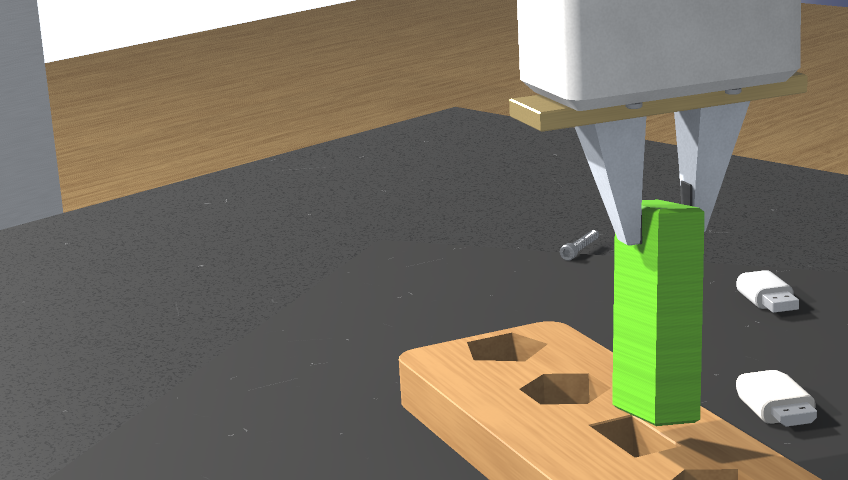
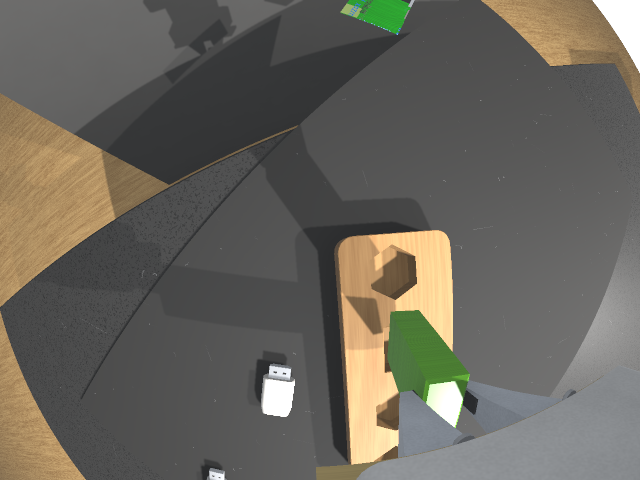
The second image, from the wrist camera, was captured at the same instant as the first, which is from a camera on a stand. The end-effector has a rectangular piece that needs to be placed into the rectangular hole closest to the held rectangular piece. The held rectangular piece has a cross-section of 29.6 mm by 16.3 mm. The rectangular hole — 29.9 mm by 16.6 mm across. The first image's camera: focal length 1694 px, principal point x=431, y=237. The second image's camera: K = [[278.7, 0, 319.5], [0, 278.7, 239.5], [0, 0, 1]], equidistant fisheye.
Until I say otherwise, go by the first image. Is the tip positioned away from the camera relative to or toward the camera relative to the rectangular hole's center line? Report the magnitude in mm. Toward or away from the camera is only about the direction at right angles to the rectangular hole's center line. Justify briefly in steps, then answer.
The first image: tip at x=655, y=415, rectangular hole at x=633, y=435
The second image: tip at x=402, y=334, rectangular hole at x=397, y=348
Let g be the gap along the axis, d the offset away from the first image's camera, and s the offset to the right in the first image
s ≈ 7.2 mm
In the first image it looks 6.3 mm out along the axis: 0.91 g + 0.41 d = 6.3
In the second image it looks 8.0 mm across the axis (right is positive): -0.94 d - 0.35 s = 8.0
Solving: g = 12.0 mm, d = -11.2 mm
Answer: 11.2 mm toward

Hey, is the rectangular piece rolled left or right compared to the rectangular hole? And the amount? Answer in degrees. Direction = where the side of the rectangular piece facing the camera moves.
3° left

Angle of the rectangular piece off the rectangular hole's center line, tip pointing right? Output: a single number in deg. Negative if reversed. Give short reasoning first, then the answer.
Tip at x=655, y=415
50 mm back along its center line: x=658, y=263
If it were straight, that would be at x=652, y=269
The difference has a component of 5.6 px right
At about 3.16 px/mm, that's 5.6 / 3.16 = 1.8 mm
Its rear end leans asin(1.8 / 50) = 2° that way, so its tip points left
Answer: -2

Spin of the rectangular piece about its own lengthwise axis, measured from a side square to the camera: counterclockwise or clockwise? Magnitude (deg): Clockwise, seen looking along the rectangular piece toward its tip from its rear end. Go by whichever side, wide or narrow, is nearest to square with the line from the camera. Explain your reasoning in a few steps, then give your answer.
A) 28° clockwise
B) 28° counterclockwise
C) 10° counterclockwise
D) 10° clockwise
Across its tip, its midline runs from x=636, y=417 to x=674, y=413
Square to the camera, that would run from x=633, y=414 to x=676, y=416
So it's rolled about 28° counterclockwise
Answer: B

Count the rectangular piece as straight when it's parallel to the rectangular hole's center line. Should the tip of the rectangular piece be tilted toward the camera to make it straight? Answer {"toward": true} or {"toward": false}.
{"toward": false}

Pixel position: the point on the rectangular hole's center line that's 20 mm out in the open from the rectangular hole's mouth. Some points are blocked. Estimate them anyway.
x=632, y=379

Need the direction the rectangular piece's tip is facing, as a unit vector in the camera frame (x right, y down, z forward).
[0.00, 0.99, 0.12]

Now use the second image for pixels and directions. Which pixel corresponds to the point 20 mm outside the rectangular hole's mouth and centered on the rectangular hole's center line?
x=408, y=360

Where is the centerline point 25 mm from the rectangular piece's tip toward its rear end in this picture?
x=413, y=355

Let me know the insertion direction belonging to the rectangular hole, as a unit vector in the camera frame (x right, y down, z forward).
[-0.06, 0.05, 1.00]

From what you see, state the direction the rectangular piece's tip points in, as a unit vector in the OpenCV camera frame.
[0.06, -0.10, 0.99]

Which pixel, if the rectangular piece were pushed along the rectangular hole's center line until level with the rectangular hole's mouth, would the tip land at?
x=395, y=328

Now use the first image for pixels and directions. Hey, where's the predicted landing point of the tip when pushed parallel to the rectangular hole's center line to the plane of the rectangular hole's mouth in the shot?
x=655, y=449

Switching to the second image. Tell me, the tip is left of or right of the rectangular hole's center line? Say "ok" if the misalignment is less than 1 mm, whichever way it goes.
Left

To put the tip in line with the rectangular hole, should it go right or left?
Right
